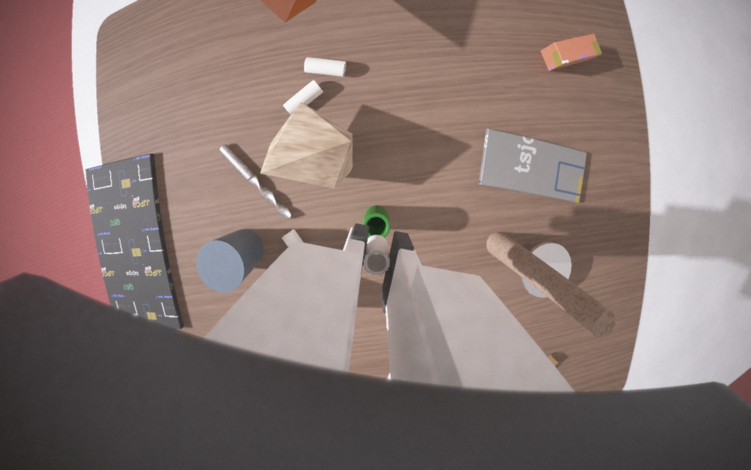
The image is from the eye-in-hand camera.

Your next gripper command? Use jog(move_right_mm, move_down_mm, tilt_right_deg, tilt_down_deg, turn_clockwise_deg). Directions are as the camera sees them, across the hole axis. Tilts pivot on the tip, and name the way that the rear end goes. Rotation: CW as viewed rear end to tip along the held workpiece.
jog(0.1, -0.4, 0, 0, 0)
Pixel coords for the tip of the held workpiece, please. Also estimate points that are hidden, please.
[376, 246]
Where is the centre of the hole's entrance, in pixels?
[376, 226]
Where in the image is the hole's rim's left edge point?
[366, 226]
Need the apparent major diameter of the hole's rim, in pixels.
20
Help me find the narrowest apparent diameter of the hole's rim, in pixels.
19
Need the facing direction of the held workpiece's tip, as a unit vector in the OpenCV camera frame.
[0.00, -0.21, 0.98]
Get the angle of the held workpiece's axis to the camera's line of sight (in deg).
14
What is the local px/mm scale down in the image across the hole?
1.7
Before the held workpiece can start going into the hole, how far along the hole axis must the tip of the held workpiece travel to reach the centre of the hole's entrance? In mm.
Unclear when looking along the axis: about 33 to 53 mm. A side view would settle it.
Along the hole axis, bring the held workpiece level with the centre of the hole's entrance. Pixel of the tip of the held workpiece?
[376, 227]
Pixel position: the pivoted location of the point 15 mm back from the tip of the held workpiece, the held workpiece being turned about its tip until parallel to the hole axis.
[376, 255]
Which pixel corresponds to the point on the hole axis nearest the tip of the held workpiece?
[376, 245]
